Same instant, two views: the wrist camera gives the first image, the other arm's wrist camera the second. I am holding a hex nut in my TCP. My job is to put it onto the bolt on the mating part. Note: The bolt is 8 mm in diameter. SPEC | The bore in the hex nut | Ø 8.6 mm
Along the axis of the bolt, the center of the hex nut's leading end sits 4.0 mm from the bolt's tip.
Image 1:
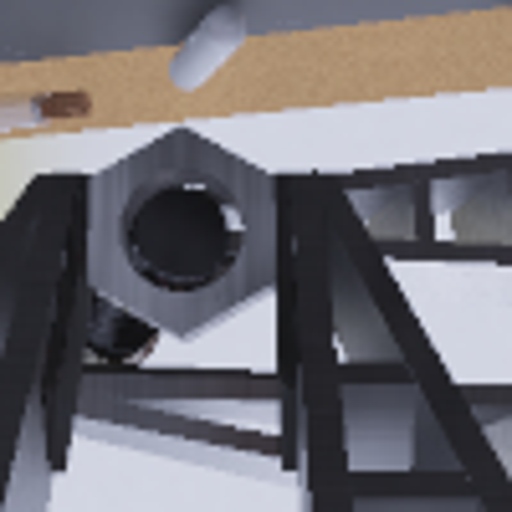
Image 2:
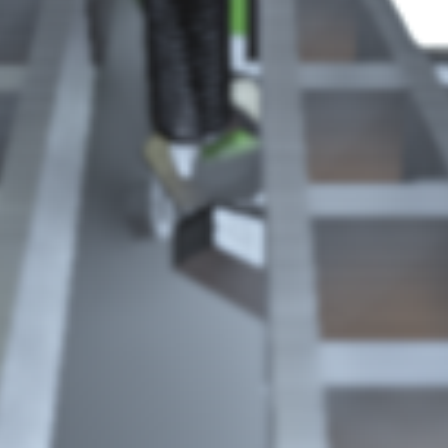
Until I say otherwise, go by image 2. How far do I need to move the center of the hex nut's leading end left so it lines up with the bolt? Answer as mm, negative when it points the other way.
+2.3
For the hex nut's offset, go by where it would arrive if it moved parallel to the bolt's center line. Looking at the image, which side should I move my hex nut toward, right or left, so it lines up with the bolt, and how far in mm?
Left, 2.3 mm
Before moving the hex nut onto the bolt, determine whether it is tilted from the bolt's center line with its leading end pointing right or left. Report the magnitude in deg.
left, 11°
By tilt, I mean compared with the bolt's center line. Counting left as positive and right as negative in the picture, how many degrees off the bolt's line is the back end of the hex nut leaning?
-11°
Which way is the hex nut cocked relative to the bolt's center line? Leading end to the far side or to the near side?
near side
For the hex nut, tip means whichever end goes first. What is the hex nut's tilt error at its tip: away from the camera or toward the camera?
The tip is off by 17° toward the camera.
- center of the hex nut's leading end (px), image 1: [186, 243]
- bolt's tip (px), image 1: [182, 232]
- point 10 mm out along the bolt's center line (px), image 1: [219, 187]
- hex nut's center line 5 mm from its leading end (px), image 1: [183, 233]
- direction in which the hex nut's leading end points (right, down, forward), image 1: [0.00, 0.17, 0.99]
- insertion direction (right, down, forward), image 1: [-0.30, 0.33, 0.89]
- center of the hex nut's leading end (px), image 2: [216, 142]
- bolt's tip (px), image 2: [191, 118]
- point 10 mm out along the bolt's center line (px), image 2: [194, 194]
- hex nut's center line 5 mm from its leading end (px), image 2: [227, 166]
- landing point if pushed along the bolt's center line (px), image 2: [216, 111]
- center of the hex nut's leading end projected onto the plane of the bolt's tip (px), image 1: [172, 259]
